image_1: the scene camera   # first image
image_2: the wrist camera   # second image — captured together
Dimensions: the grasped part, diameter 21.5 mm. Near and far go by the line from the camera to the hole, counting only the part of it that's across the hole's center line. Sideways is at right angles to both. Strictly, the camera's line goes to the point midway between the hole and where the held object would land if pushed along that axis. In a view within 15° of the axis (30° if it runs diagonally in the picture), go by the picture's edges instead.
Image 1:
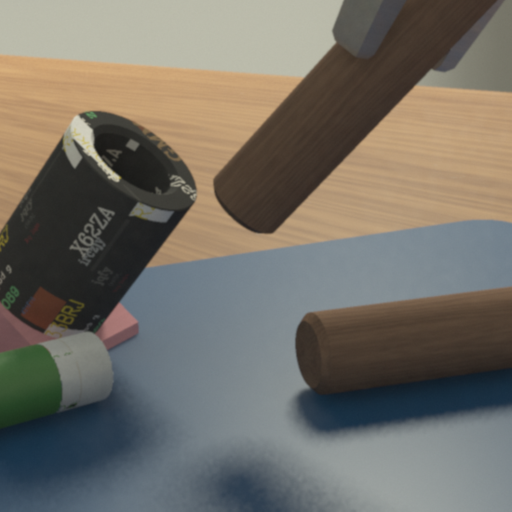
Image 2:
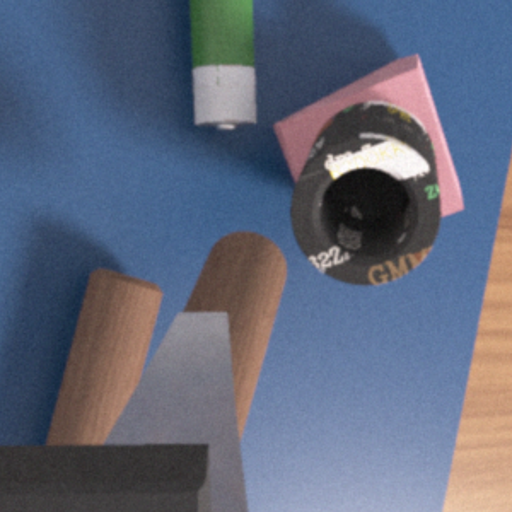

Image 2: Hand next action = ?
Swing the grasped part's rear end 7° toward the camera, pivoting on its leading end. Move the grasped part 25.9 mm right and 19.5 mm toward the camera. Then slide it straight in.
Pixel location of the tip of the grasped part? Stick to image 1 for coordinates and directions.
(239, 209)
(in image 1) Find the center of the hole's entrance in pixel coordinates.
(135, 158)
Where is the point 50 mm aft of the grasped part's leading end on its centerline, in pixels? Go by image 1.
(370, 69)
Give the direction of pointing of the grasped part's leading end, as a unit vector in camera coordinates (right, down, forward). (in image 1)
[-0.59, 0.68, 0.43]
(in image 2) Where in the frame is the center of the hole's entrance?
(365, 214)
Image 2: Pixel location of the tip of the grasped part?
(248, 264)
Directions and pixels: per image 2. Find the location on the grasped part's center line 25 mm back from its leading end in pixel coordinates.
(231, 310)
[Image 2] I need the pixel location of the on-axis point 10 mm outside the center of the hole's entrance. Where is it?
(363, 226)
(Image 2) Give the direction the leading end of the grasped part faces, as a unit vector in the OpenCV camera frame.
[0.13, -0.58, 0.80]
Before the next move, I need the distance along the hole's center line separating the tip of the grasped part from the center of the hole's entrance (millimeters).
11.3 mm
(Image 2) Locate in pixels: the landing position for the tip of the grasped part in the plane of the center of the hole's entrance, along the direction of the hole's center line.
(254, 251)
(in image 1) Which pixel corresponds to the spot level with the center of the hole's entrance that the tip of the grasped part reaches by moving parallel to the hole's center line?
(216, 239)
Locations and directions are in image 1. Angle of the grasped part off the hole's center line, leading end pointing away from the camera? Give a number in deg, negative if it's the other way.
-5
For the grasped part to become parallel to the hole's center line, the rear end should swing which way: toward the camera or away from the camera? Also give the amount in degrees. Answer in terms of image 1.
Toward, 5°
